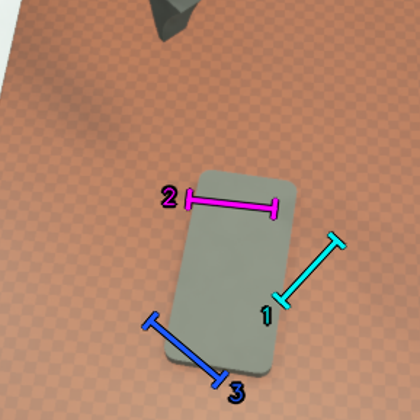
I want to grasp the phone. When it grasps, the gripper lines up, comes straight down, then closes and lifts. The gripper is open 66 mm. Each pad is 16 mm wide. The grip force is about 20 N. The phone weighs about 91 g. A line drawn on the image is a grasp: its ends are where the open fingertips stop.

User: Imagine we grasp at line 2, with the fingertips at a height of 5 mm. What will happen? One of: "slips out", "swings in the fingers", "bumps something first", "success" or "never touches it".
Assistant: bumps something first
